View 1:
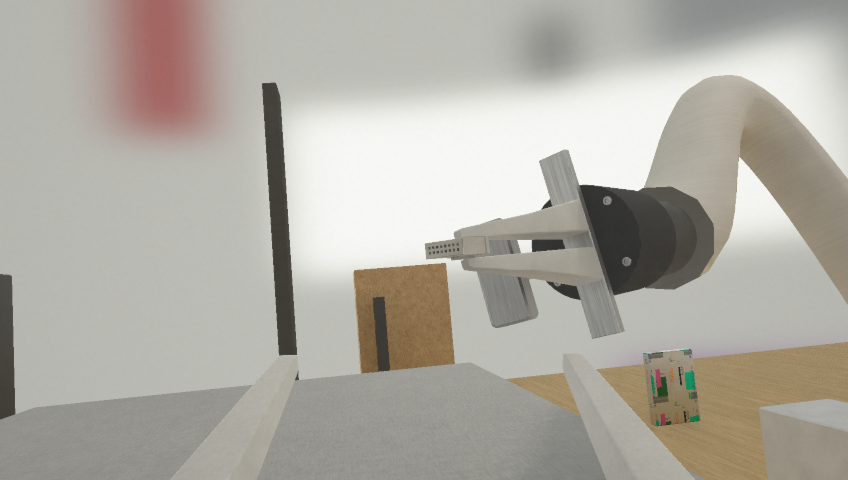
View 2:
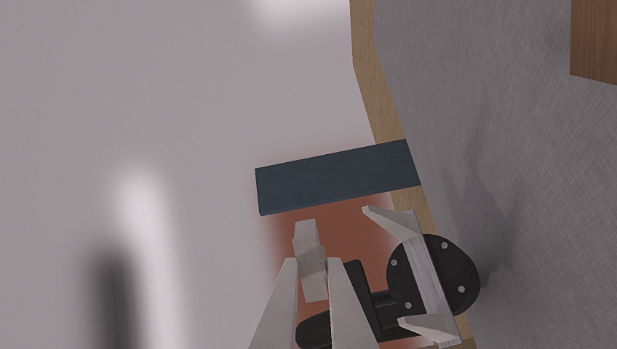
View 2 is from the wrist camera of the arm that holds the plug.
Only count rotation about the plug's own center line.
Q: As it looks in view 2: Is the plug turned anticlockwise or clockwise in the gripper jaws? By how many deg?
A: 11° anticlockwise
